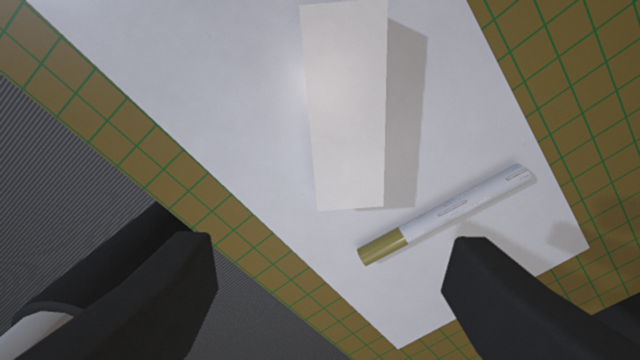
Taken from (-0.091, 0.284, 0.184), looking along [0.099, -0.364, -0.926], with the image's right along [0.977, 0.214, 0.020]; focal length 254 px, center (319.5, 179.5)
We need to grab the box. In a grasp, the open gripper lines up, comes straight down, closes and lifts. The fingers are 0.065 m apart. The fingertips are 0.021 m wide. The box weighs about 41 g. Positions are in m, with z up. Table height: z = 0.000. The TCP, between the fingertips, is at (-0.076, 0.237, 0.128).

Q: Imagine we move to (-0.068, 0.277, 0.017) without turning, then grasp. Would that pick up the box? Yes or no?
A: Yes

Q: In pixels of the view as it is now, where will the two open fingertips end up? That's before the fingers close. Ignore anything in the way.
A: (297, 95) and (399, 98)

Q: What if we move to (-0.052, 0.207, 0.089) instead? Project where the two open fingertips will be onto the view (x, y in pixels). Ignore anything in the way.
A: (291, 265) and (428, 267)

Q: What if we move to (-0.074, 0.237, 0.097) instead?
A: (248, 211) and (414, 214)

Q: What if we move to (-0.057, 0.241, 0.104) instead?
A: (292, 220) and (468, 223)
